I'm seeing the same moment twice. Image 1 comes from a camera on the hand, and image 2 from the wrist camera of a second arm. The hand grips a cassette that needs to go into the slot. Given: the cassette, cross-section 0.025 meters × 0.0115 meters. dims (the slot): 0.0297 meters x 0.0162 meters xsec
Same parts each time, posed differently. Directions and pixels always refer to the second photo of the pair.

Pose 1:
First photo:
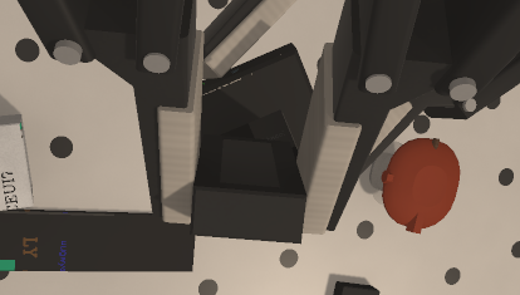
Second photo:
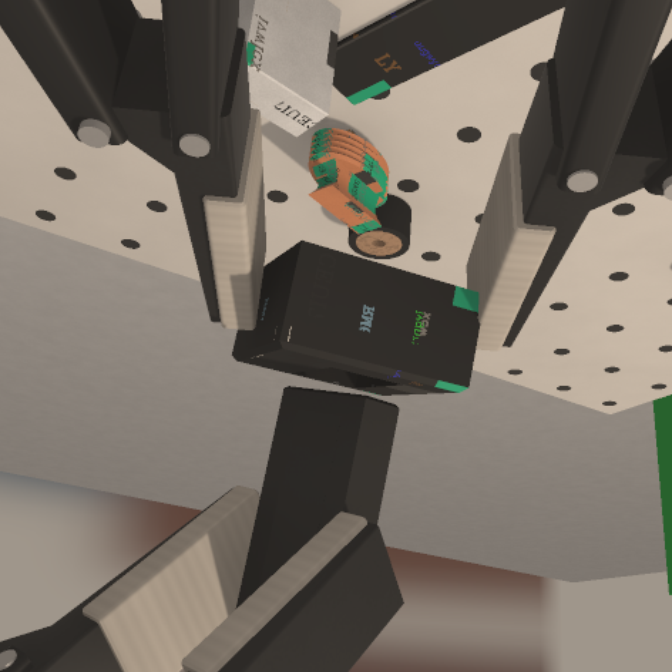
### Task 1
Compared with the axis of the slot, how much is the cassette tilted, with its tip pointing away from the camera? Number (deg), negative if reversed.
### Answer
0
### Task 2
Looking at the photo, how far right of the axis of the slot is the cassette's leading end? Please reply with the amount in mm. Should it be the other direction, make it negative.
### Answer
0
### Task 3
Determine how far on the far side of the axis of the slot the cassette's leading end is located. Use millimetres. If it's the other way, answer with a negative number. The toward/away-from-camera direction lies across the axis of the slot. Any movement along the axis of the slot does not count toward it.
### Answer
0
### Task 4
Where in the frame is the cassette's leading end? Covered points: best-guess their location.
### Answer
[341, 395]
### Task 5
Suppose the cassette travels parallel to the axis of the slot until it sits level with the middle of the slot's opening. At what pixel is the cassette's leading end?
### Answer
[344, 378]
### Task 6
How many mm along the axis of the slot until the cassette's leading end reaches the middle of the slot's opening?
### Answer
4 mm

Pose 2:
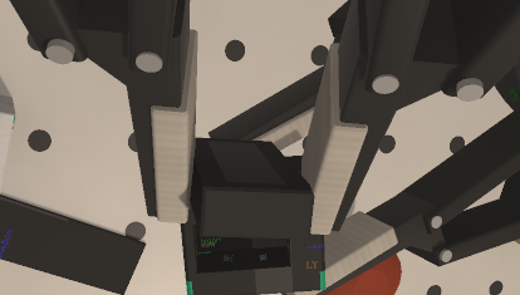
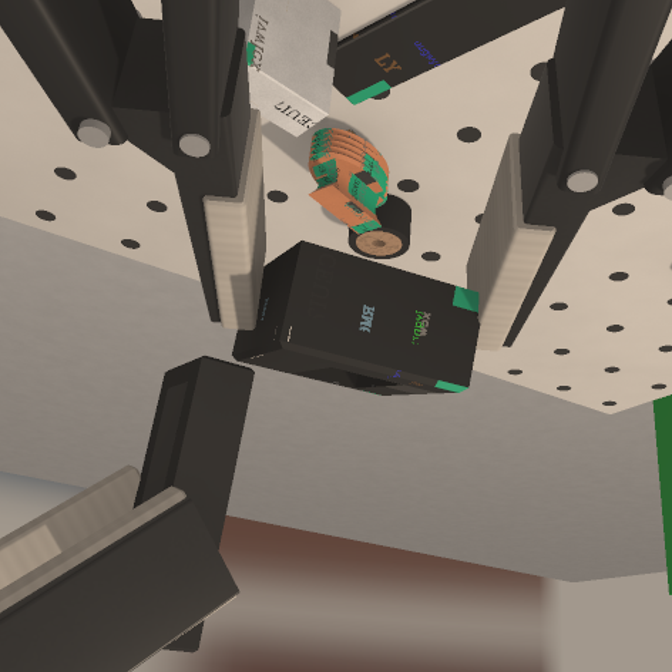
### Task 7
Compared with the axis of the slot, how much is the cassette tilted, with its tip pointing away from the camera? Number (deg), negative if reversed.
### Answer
7
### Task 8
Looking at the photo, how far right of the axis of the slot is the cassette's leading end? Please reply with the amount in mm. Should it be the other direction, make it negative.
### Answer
-29
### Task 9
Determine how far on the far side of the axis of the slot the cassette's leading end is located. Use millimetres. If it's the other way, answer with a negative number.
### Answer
-4
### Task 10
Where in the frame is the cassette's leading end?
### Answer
[208, 369]
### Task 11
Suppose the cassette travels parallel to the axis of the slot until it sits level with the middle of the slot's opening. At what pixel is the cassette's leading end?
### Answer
[213, 348]
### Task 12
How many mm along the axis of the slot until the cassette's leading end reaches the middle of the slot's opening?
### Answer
5 mm

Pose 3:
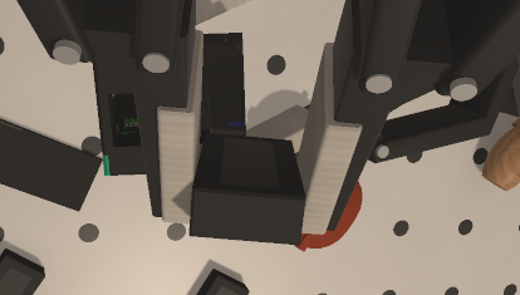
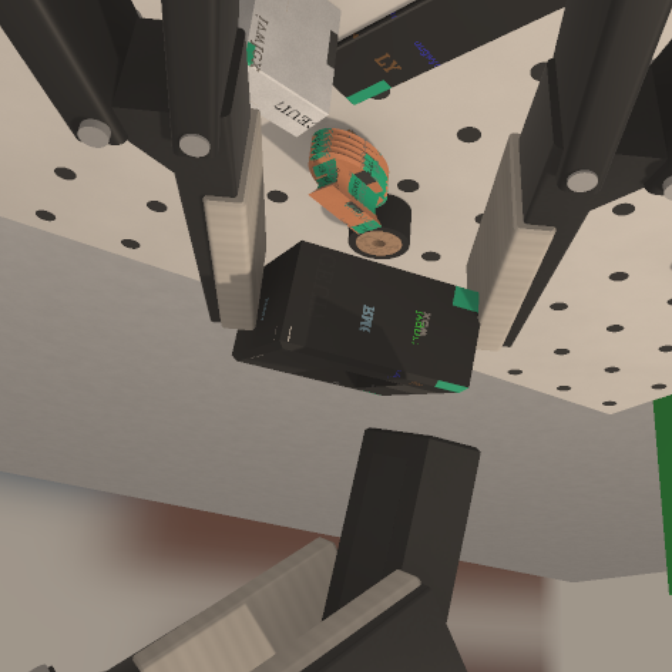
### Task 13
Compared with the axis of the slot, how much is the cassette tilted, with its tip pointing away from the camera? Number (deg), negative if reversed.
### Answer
0
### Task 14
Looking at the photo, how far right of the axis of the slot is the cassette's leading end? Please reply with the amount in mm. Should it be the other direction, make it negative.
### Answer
18
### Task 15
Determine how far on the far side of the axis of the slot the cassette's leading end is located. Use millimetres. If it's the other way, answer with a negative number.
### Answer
-21
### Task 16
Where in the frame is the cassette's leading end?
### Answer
[420, 436]
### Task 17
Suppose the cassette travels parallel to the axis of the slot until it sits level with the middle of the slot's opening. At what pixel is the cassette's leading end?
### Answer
[430, 384]
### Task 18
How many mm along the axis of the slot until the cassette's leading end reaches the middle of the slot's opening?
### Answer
10 mm
